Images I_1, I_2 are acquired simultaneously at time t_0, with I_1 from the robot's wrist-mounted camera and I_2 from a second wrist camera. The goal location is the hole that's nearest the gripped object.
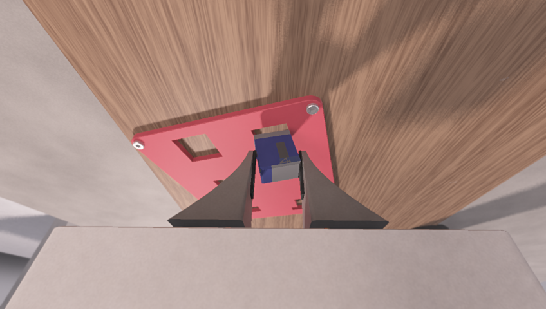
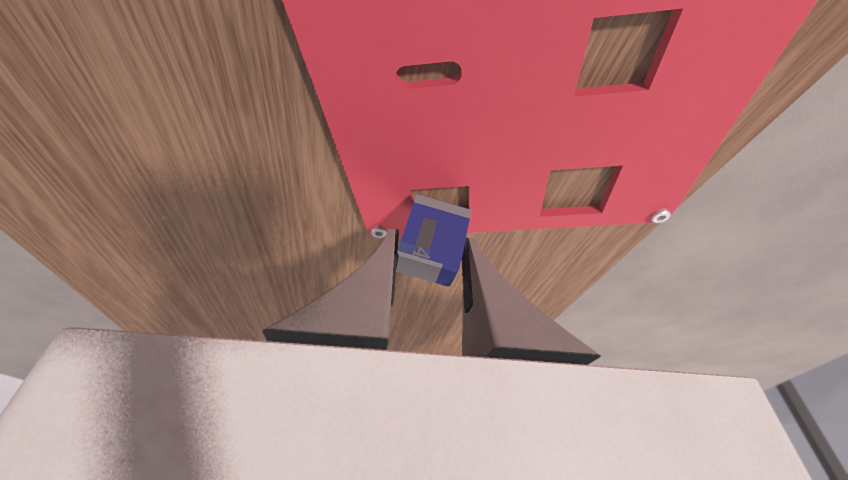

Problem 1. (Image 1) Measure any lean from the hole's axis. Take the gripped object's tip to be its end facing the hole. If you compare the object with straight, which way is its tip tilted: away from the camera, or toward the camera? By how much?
Away from the camera, 6 degrees
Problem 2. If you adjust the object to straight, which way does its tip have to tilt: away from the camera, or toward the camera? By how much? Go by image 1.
Toward the camera, 6 degrees
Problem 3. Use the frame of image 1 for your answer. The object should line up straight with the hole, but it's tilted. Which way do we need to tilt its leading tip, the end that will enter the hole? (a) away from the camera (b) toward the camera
b
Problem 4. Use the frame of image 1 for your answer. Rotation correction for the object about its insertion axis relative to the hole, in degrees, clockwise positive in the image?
-15
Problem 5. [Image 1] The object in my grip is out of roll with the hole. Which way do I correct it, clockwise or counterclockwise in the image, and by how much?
Counterclockwise, by 15°.
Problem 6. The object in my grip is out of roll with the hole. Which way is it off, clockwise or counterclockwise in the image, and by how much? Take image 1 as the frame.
Clockwise, by 15°.
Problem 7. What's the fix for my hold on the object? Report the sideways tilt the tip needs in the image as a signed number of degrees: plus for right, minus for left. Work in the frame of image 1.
12°
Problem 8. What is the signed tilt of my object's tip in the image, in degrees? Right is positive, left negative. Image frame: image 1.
-12°
